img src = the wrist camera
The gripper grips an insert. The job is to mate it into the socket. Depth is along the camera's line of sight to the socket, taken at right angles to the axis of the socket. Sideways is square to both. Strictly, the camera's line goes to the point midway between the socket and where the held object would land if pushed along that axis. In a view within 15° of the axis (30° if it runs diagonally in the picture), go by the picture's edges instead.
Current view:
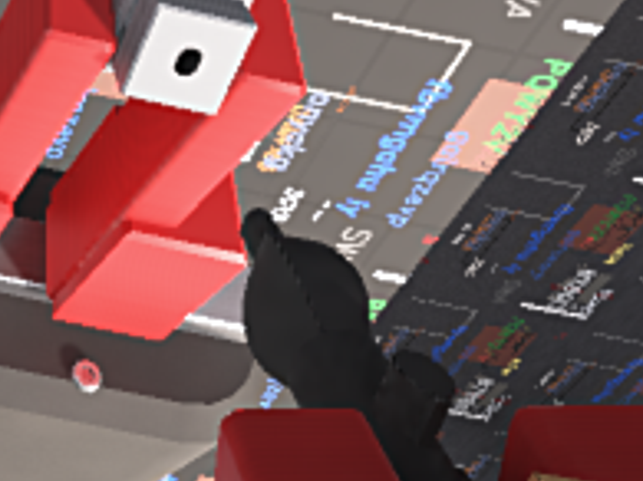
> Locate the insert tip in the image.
[255, 224]
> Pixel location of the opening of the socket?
[188, 62]
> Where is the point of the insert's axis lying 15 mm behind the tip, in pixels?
[318, 339]
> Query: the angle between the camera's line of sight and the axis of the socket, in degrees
38
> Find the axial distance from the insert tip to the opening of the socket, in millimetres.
27.0
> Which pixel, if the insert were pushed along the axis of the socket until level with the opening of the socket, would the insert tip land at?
[187, 61]
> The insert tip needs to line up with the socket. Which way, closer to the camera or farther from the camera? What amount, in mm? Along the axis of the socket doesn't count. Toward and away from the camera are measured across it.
0.1 mm farther
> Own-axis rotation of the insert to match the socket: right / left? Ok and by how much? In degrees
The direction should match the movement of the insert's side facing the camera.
Unclear from this view: somewhere between 21° left and 8° right. A closer look or another angle would help.
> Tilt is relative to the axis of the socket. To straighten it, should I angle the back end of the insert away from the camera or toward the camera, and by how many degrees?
Away from the camera, 5 degrees
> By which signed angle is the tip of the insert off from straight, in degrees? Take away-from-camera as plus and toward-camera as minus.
+5°
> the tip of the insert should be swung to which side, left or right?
right
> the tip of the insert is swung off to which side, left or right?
left
